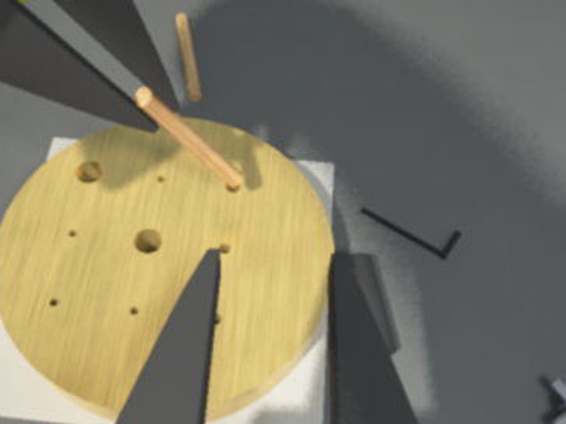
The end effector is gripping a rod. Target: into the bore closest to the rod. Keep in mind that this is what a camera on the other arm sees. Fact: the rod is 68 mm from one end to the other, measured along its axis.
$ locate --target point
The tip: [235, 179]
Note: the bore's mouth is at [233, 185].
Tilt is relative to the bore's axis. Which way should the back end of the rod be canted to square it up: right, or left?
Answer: It should be canted right.
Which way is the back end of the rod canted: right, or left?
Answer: It's canted left.
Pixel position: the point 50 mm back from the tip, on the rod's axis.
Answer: [171, 122]
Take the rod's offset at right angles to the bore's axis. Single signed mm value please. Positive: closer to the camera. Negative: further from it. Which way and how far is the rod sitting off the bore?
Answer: 11.0
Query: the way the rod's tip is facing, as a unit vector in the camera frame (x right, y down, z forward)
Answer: [0.46, 0.21, 0.86]
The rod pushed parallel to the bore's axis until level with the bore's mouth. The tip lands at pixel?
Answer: [235, 205]
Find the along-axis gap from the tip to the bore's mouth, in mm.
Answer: 19.4 mm
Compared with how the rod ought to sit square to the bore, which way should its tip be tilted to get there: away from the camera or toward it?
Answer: Toward it
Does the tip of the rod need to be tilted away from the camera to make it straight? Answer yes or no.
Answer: no
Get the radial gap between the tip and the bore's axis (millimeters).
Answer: 11.1 mm
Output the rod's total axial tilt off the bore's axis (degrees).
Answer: 30°
